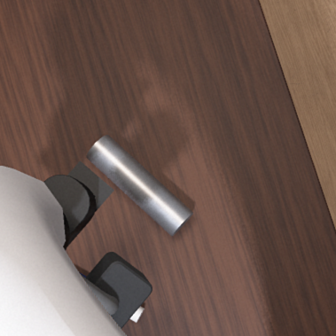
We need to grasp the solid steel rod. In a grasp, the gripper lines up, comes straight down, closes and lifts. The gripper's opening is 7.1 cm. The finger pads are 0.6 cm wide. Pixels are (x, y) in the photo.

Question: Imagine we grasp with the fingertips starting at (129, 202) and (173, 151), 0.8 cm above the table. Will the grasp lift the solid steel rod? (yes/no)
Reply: yes
